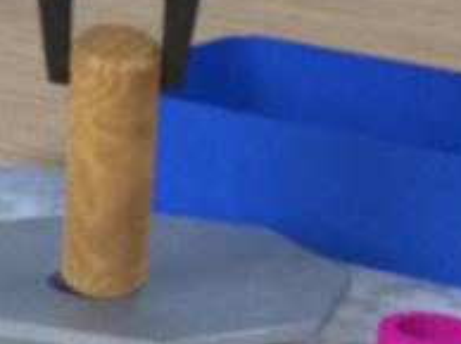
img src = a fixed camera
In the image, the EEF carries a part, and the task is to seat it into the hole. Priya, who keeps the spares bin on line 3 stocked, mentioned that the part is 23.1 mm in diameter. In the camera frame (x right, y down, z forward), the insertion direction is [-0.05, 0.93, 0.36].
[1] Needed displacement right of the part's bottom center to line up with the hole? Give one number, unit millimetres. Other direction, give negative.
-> -2.0
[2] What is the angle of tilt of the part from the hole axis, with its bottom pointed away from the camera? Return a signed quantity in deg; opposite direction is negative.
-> +17
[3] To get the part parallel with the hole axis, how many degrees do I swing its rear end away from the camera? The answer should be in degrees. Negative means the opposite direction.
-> +17
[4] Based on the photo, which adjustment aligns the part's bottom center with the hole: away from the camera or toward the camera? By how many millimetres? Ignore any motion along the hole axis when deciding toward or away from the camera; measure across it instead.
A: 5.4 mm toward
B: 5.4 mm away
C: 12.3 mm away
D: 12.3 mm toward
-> B
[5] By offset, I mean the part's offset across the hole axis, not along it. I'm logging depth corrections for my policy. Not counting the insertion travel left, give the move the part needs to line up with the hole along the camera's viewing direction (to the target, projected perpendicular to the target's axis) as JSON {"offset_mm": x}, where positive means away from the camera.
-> {"offset_mm": 5.4}
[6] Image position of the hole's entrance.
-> (96, 282)
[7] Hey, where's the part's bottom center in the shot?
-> (103, 278)
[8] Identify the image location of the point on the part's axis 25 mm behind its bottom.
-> (107, 201)
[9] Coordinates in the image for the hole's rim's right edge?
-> (145, 284)
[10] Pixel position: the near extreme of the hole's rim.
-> (95, 297)
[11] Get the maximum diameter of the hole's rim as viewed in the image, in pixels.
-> 98 px
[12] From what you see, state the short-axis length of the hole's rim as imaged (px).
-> 30 px
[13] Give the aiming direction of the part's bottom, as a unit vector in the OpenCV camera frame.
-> [-0.06, 0.79, 0.62]
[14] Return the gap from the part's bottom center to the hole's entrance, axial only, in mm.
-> 2.9 mm
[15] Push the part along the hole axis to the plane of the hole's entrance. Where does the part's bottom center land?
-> (103, 288)
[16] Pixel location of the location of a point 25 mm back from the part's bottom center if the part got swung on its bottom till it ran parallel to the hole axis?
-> (107, 190)
